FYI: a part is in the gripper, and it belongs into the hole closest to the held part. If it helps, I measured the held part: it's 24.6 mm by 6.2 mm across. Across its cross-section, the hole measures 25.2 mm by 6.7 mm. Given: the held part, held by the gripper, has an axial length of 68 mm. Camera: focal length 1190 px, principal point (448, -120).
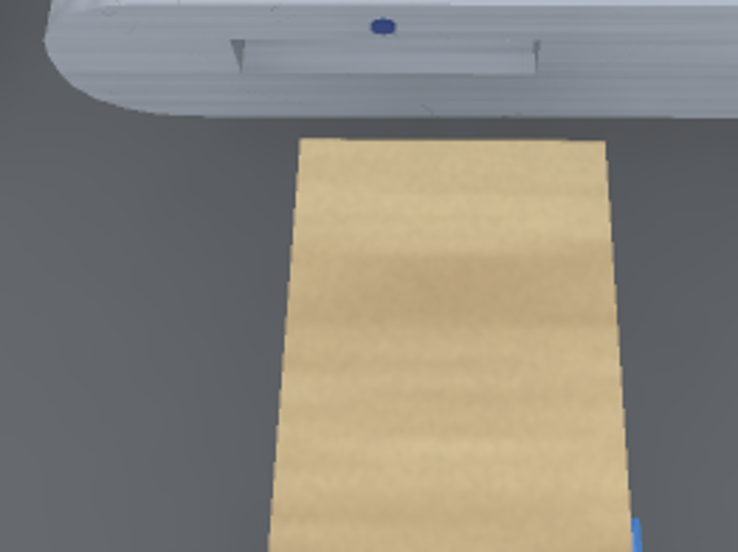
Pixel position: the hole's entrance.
(386, 57)
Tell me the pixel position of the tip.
(452, 152)
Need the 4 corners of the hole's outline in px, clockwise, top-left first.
(229, 39), (540, 40), (535, 74), (241, 73)
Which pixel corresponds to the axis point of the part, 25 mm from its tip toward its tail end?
(450, 487)
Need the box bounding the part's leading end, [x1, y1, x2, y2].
[300, 137, 604, 165]
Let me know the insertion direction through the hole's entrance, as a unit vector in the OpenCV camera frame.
[0.00, -0.84, 0.54]
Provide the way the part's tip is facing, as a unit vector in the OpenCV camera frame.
[0.01, -0.84, 0.55]
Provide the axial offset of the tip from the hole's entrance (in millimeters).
7 mm
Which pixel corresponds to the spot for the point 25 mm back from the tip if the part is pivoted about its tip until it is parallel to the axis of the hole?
(452, 487)
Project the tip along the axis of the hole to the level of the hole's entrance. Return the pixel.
(452, 76)
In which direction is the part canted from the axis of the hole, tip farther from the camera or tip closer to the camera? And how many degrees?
0°
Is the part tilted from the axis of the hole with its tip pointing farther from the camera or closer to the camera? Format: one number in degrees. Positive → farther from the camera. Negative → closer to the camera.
0
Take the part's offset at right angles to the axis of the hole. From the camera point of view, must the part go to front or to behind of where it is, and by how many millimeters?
To front, 4 mm
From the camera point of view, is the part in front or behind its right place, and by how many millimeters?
Behind, 4 mm
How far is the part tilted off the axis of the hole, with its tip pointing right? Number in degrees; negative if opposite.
0
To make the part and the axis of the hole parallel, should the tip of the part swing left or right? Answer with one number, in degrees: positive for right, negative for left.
0
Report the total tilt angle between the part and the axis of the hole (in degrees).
0°
